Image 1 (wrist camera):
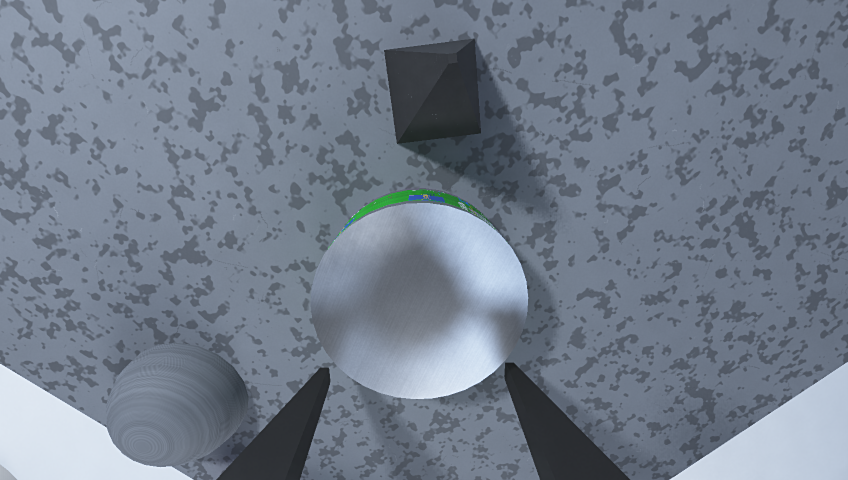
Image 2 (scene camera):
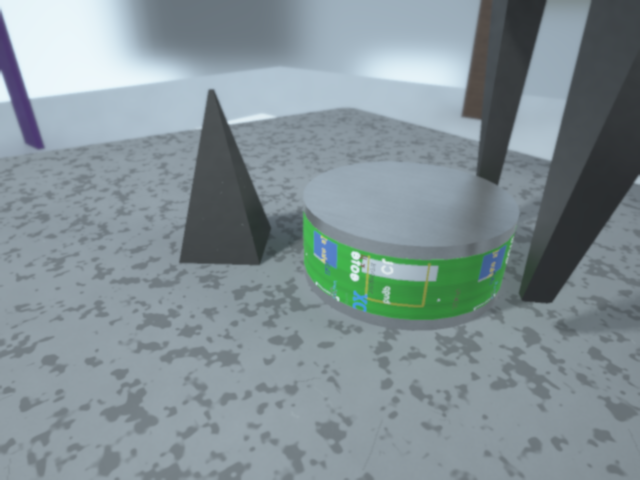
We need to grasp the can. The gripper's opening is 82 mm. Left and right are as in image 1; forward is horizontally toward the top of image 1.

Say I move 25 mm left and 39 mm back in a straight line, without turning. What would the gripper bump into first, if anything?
Nothing
